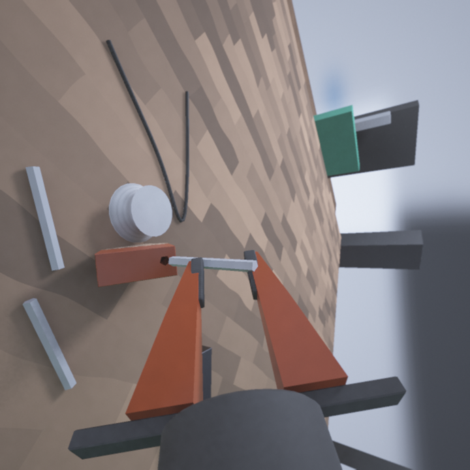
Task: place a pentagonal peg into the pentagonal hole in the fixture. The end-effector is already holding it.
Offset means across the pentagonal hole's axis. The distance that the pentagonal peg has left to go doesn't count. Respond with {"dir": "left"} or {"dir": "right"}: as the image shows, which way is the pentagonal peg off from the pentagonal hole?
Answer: {"dir": "right"}
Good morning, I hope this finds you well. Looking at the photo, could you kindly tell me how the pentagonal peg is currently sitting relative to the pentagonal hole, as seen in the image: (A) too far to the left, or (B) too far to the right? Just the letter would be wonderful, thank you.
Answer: B
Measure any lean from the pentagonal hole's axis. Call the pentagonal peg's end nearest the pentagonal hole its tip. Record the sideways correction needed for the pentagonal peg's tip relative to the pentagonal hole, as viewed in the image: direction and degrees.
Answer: Right, 34°
